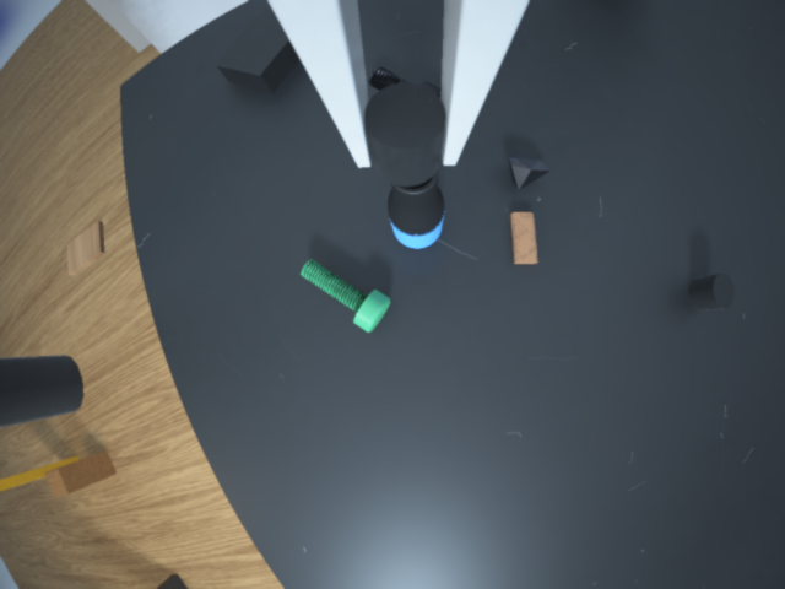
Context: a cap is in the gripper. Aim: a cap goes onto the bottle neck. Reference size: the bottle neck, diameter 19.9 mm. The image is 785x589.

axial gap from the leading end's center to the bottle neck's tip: 12.3 mm
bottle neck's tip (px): (413, 170)
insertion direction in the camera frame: [0.08, 0.08, 0.99]
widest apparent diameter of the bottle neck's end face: 50 px
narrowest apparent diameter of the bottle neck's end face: 44 px
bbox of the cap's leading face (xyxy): [373, 129, 440, 186]
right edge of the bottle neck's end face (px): (438, 168)
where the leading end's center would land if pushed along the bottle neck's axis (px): (408, 170)
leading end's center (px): (407, 156)
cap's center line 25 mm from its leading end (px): (405, 119)
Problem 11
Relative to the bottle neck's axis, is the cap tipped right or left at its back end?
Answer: right
